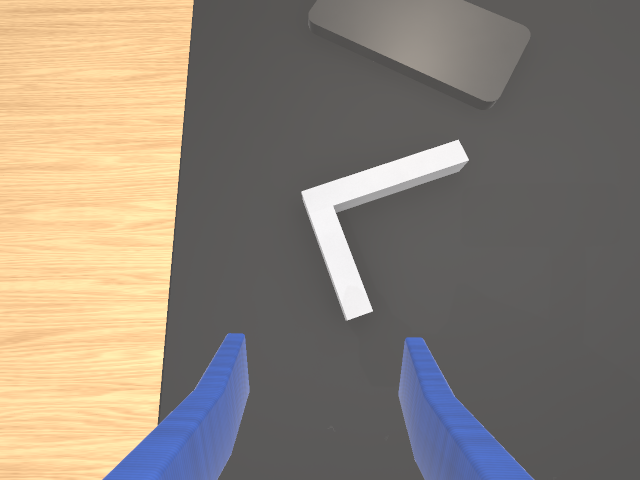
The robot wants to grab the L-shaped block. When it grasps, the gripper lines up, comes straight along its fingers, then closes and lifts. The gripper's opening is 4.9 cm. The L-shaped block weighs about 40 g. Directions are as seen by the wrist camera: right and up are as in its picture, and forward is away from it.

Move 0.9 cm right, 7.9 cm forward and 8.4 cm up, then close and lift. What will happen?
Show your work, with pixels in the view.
Open fingertips: (294, 161) and (383, 162)
Their height above the table: 4.1 cm
Way in: clear.
Between the pads: nothing. They close 2.3 cm short of it.
Answer: The fingers miss it, and close on air.
